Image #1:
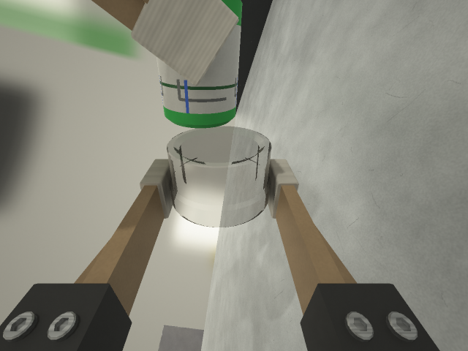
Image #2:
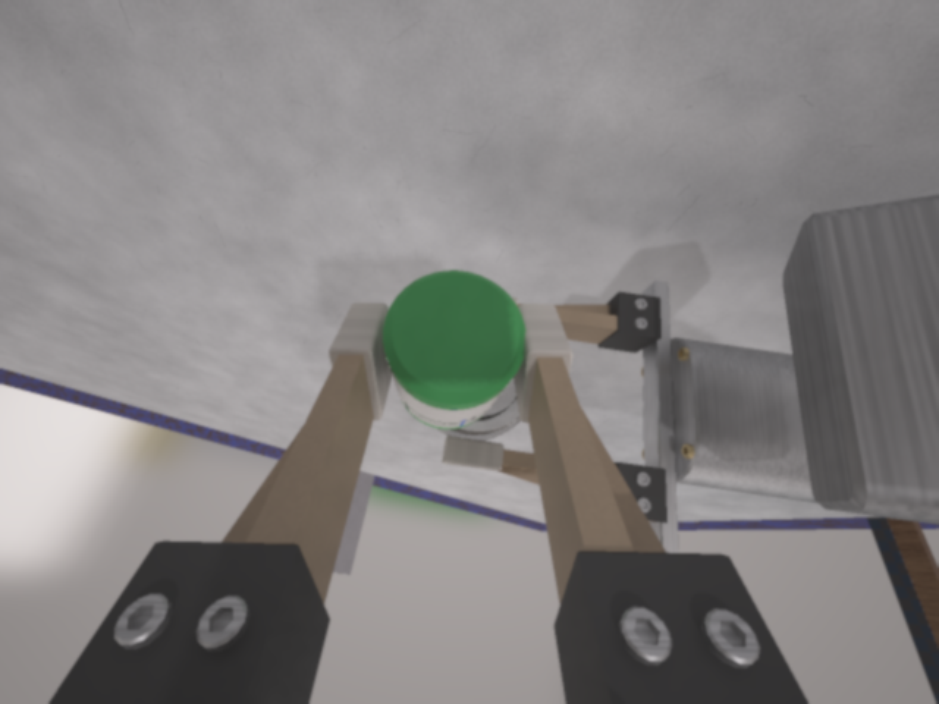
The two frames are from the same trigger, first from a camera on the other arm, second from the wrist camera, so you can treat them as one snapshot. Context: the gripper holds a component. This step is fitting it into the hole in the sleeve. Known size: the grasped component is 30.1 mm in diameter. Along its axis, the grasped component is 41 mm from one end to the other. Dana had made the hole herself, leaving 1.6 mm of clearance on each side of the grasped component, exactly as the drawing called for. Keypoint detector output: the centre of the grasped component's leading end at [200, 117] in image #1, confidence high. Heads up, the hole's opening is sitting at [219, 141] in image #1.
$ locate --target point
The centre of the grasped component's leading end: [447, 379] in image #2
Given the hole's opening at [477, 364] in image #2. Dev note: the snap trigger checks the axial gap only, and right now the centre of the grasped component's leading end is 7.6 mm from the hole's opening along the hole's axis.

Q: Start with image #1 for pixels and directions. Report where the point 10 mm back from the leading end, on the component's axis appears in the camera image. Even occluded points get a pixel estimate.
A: [200, 93]

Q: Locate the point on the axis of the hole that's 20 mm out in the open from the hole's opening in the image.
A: [218, 90]

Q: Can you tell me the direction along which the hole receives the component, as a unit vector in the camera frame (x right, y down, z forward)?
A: [0.00, 0.86, 0.50]

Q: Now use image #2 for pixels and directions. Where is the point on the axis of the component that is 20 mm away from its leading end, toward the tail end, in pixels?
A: [450, 359]

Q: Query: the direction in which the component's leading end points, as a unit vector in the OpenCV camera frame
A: [-0.06, 0.34, 0.94]

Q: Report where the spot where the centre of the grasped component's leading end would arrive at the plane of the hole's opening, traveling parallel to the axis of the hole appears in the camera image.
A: [447, 384]

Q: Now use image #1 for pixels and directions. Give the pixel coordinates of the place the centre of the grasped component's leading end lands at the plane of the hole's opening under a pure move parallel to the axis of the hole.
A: [202, 134]

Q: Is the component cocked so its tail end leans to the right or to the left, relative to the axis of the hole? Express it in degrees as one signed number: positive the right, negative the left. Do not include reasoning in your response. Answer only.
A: 2.0

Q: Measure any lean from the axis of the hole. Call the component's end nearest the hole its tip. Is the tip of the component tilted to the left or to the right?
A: The tip is tilted to the left.

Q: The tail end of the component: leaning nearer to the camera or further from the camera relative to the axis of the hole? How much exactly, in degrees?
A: Nearer, 2.4°

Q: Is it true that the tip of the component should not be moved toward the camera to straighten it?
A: No

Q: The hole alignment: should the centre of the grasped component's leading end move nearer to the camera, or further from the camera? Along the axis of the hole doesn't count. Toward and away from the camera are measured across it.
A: Nearer
